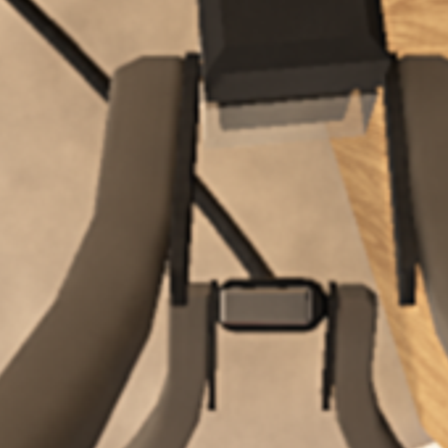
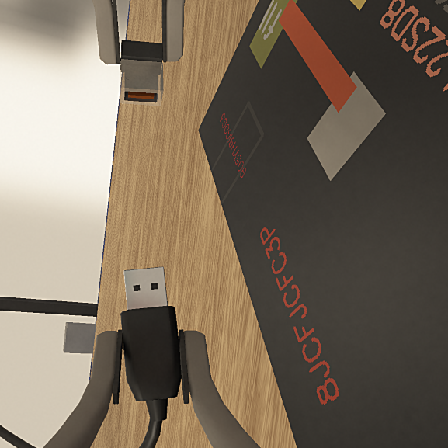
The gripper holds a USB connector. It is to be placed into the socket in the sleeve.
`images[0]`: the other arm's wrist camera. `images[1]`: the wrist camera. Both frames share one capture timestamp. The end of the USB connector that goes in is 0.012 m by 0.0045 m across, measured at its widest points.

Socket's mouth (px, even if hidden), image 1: (280, 102)
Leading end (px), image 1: (264, 306)
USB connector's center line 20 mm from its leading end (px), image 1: (272, 304)
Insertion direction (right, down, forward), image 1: [0.03, -0.46, -0.89]
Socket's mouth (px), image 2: (141, 97)
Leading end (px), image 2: (143, 269)
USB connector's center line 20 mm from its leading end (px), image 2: (150, 336)
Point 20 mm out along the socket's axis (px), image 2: (141, 142)
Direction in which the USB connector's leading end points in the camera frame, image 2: [-0.10, -0.99, 0.14]
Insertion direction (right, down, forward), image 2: [-0.01, -0.95, 0.32]
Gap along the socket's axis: 7.06 cm
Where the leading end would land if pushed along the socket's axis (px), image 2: (143, 82)
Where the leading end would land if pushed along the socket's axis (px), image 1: (292, 174)

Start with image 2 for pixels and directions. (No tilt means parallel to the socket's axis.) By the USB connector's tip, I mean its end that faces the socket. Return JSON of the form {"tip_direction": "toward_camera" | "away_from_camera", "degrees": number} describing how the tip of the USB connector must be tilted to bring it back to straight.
{"tip_direction": "away_from_camera", "degrees": 10}

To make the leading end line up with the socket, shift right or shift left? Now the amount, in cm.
0.09 cm left

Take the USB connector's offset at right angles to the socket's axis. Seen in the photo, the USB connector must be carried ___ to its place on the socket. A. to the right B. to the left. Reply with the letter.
B

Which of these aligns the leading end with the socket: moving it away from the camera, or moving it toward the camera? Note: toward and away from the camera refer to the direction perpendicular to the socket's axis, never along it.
Away

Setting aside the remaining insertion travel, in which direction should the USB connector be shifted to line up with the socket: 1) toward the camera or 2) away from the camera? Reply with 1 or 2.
2

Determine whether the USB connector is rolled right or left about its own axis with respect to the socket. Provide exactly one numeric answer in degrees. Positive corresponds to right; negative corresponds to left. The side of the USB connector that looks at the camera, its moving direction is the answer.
-6
